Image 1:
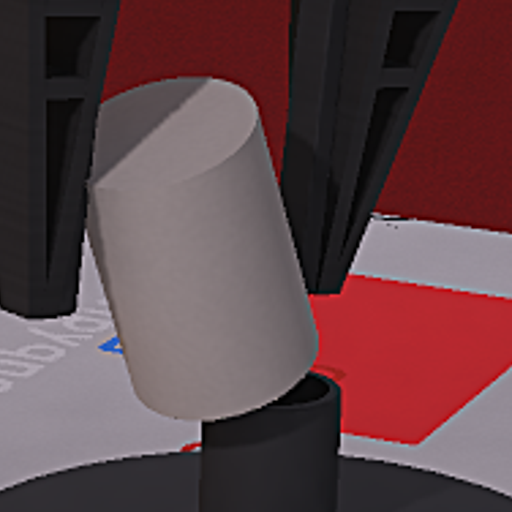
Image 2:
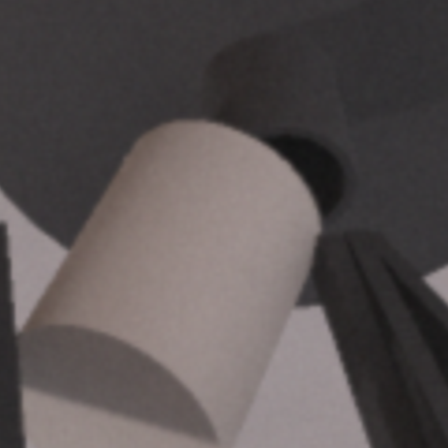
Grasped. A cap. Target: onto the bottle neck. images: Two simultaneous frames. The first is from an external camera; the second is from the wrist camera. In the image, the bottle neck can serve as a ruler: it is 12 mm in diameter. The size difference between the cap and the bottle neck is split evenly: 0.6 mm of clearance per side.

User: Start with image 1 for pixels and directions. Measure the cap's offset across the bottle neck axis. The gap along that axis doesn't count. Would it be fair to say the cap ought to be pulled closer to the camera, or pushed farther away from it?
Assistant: pushed
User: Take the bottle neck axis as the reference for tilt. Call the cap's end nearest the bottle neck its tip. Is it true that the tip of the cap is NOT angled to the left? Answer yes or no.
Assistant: yes
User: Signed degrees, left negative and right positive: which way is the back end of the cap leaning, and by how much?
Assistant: -15°
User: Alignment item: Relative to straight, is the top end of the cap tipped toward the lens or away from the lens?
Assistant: The top end is tipped 18° toward the lens.
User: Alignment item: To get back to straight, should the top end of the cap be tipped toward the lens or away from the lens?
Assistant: The top end should be tipped 18° away from the lens.
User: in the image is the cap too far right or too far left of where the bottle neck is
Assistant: too far left
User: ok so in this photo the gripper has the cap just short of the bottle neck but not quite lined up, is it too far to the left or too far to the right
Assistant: too far to the left
